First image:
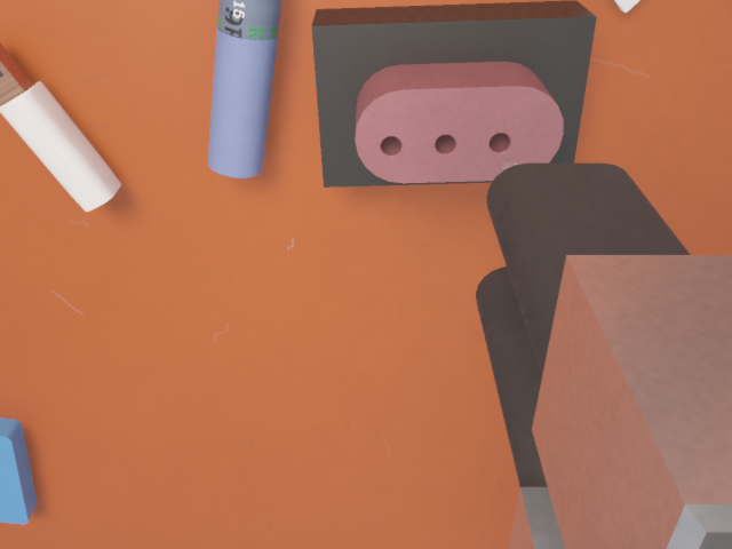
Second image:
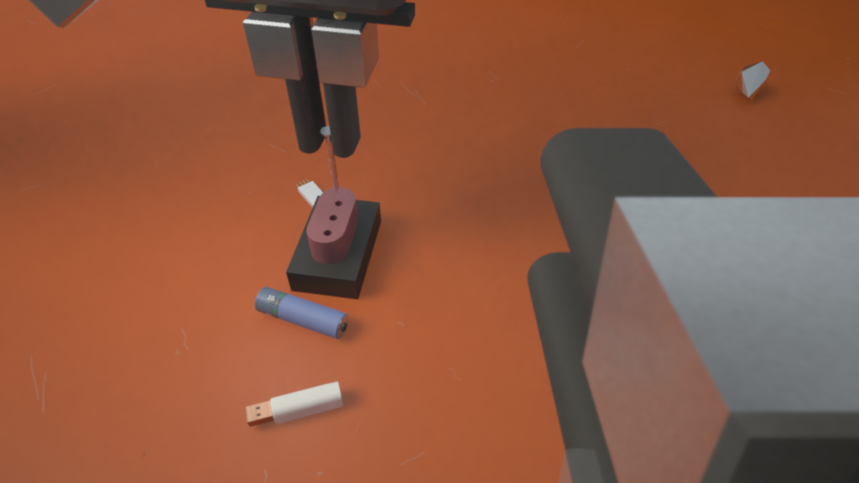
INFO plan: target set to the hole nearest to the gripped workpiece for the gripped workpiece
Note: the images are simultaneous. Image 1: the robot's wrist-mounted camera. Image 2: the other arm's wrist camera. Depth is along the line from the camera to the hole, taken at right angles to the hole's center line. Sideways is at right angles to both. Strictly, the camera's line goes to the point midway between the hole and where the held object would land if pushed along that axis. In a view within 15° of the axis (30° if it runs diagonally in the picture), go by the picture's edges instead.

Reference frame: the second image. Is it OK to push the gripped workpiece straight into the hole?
Yes. It's lined up and straight, so guide it straight in.
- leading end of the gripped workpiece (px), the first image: (505,159)
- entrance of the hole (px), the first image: (500,143)
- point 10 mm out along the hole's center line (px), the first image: (508,162)
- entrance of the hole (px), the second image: (338,203)
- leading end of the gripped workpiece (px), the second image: (337,192)
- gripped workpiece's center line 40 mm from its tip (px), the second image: (328,134)
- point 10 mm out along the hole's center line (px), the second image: (336,190)
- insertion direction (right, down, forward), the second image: [-0.01, 0.67, 0.74]
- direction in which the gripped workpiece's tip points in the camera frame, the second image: [-0.01, 0.67, 0.74]
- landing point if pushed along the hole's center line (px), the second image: (338,203)
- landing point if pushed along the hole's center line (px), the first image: (498,143)
